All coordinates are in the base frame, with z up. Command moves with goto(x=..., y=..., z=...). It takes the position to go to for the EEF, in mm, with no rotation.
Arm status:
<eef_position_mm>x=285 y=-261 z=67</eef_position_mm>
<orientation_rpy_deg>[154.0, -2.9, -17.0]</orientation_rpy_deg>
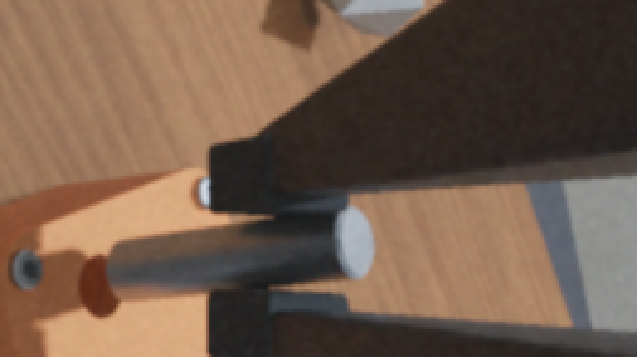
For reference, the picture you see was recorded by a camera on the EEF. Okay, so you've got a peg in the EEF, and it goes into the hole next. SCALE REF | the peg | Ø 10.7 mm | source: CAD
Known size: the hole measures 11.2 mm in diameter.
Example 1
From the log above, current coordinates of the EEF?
x=285 y=-261 z=67
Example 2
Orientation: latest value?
[154.0, -2.9, -17.0]
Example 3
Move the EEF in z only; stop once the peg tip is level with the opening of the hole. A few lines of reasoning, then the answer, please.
Now at x=285 y=-261 z=67
Move by x=0 y=0 z=-8
x: 285 + 0 = 285
y: -261 + 0 = -261
z: 67 - 8 = 59
=> goto(x=285, y=-261, z=59)
